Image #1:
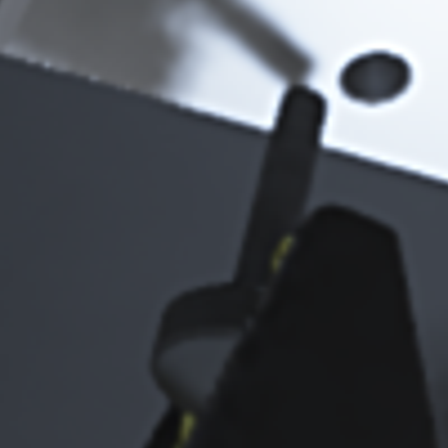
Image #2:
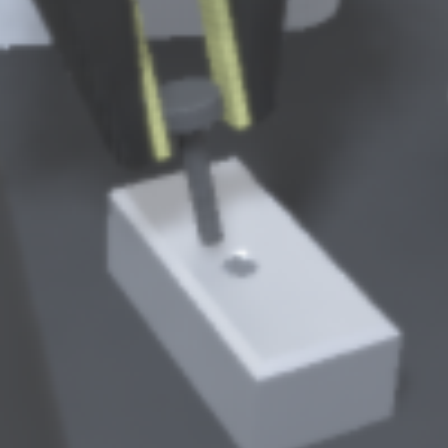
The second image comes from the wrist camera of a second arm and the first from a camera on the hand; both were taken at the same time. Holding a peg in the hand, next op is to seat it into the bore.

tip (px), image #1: (304, 103)
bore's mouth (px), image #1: (375, 78)
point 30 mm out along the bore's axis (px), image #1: (421, 380)
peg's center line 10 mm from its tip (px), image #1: (281, 196)
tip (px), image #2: (211, 239)
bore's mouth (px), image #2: (239, 264)
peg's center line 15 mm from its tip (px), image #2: (196, 161)
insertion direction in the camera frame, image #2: [-0.02, 0.86, 0.50]
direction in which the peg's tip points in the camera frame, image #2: [0.18, 0.91, 0.37]
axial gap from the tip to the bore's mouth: 2 mm
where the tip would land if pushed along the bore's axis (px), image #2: (211, 251)
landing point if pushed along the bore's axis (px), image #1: (302, 81)

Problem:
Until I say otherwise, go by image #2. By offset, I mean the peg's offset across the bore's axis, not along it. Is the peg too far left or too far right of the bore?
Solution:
left

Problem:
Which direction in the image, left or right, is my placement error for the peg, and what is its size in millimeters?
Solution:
Left, 5 mm

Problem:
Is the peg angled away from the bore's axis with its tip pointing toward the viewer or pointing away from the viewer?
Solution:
toward

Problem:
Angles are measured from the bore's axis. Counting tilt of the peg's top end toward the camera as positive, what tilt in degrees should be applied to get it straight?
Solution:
7°

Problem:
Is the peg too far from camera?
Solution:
Yes

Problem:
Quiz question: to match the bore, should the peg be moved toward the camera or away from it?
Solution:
Toward it

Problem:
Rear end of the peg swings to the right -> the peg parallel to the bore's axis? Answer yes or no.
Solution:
yes

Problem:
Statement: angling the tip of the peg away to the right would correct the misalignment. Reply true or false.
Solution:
false

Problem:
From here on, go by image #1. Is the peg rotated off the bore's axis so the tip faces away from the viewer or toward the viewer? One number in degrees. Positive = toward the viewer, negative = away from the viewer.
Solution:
-1
